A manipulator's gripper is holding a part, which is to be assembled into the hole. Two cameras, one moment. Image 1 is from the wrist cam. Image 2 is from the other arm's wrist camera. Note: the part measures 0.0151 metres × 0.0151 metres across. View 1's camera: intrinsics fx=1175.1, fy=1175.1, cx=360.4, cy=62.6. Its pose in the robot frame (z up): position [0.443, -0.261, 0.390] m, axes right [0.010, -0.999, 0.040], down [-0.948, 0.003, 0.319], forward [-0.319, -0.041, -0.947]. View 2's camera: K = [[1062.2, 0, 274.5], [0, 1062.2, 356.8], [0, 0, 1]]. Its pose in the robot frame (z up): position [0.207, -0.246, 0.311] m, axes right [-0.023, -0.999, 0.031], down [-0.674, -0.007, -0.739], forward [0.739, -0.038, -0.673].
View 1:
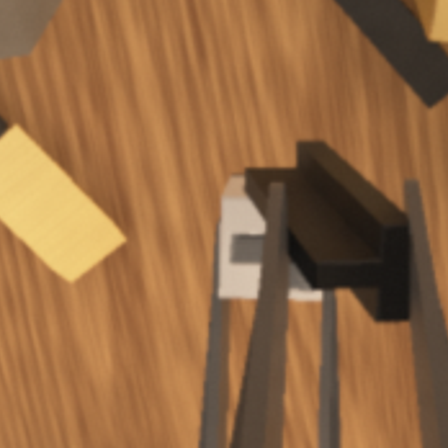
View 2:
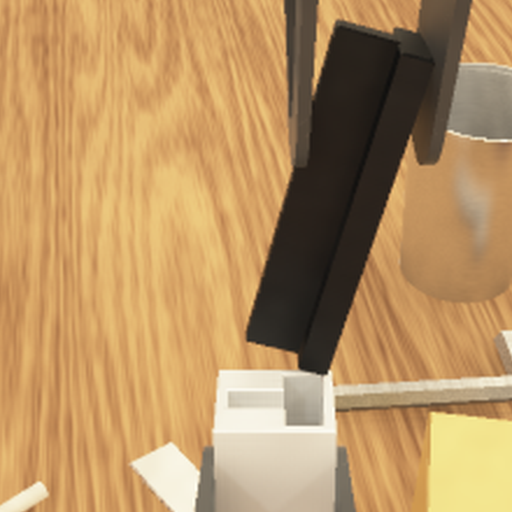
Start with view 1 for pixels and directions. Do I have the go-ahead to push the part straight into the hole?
No. Swing the part's rear end 15° left and 3° up in the image, pivoting on its leading end. Shift the part 2 mm left and 14 mm down in the image. Then guide it straight in.
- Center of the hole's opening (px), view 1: (271, 249)
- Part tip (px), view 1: (282, 178)
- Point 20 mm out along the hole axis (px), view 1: (264, 277)
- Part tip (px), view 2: (285, 345)
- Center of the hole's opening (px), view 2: (275, 398)
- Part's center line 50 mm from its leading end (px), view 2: (369, 81)
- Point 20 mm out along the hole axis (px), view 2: (275, 291)
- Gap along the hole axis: 2 mm
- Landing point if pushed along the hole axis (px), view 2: (285, 356)
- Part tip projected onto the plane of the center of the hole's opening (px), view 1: (283, 176)
